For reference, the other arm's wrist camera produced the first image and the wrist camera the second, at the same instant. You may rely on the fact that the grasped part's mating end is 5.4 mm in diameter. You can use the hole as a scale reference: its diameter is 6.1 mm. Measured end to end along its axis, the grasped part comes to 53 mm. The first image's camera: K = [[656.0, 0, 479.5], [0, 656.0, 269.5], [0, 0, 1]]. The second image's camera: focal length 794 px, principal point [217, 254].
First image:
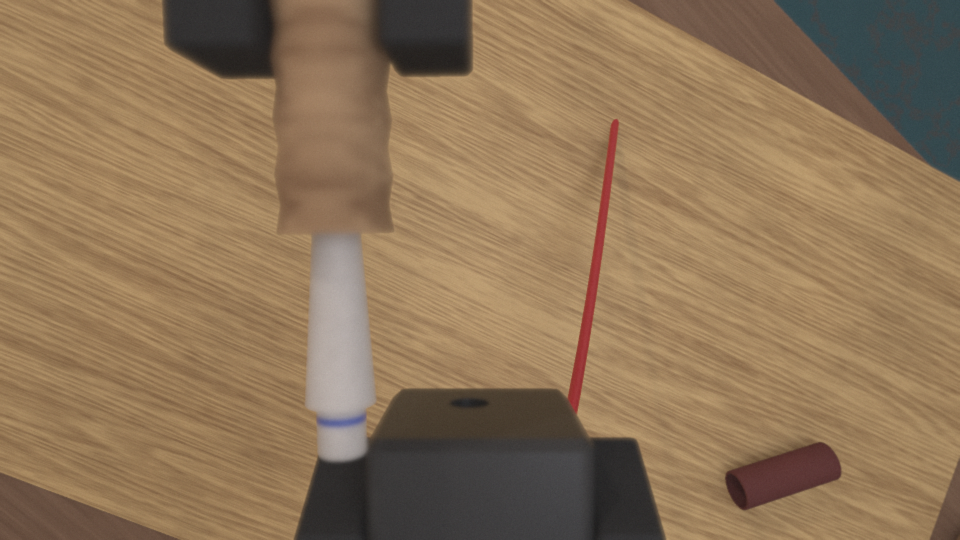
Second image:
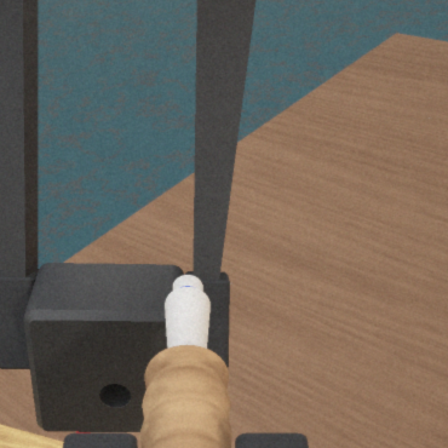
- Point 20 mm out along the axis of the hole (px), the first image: [469, 273]
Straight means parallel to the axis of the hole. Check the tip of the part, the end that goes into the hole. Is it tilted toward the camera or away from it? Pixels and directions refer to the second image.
Away from it
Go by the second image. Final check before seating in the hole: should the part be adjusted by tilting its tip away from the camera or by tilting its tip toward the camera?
It should be adjusted by tilting its tip 1.7° toward the camera.
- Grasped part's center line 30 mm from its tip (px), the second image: [186, 401]
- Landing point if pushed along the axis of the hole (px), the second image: [187, 283]
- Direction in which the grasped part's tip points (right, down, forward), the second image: [-0.03, -0.51, 0.86]
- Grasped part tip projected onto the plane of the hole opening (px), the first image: [342, 460]
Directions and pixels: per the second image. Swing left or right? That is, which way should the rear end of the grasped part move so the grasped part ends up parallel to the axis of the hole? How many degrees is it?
Left, 0.5 degrees
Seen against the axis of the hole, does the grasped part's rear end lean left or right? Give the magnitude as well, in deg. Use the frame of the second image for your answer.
Right, 0.5 degrees
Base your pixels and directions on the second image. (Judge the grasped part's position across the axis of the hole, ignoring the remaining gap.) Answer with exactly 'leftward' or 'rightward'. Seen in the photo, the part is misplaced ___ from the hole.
rightward
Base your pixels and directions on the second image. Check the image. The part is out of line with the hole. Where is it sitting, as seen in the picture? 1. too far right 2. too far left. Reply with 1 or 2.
1
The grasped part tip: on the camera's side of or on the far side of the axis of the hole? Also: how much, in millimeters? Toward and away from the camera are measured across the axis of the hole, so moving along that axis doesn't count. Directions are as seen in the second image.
Camera's side, 27.9 mm
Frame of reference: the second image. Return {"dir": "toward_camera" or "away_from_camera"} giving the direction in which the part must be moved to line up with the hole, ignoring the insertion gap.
{"dir": "away_from_camera"}
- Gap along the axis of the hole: 1.0 mm
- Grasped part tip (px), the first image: [342, 452]
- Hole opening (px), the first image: [469, 402]
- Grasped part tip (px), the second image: [187, 287]
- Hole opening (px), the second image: [115, 396]
